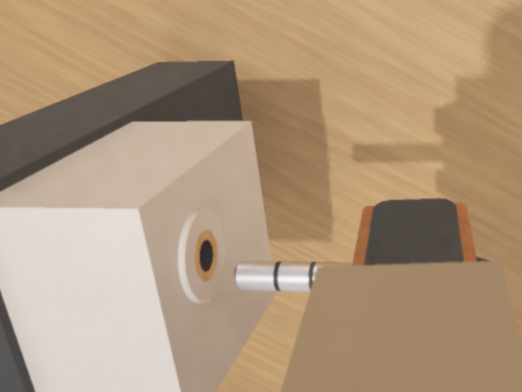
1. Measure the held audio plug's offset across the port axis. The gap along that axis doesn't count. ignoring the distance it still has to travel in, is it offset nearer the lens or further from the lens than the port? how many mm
nearer the lens, 2 mm
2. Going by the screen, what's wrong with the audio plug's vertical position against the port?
It's low
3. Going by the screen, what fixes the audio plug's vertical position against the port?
Bring it higher
